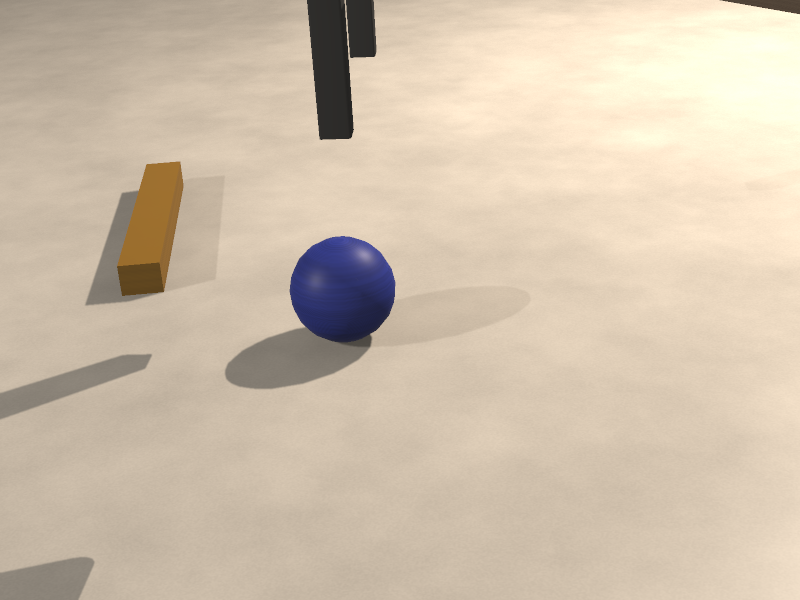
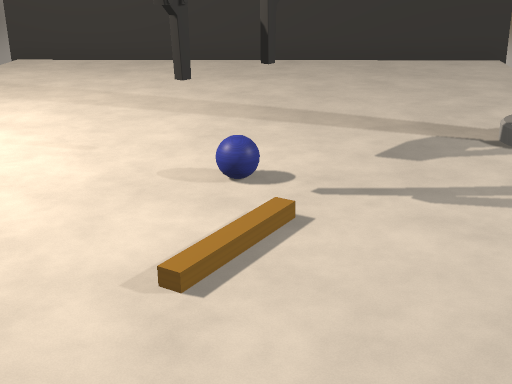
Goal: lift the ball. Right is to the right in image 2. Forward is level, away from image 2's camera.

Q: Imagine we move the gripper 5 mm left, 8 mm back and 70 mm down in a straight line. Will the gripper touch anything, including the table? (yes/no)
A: no
